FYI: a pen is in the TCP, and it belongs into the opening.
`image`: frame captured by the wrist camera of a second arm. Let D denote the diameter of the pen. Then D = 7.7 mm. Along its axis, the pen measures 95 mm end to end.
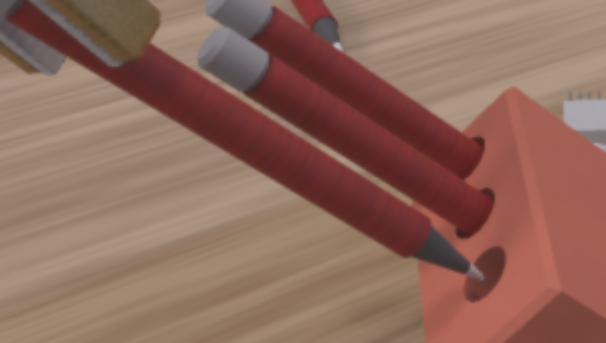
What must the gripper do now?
It's lined up and straight, so guide it straight in.

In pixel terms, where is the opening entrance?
(484, 274)

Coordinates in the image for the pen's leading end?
(482, 278)

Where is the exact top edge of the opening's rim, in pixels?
(501, 247)

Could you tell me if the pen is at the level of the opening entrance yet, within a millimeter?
yes

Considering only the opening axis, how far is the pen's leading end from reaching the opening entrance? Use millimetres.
0.2 mm

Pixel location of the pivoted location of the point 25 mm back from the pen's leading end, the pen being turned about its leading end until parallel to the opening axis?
(367, 208)

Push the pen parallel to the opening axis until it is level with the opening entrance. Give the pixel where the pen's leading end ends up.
(483, 278)

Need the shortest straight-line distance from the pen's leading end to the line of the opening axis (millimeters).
0.9
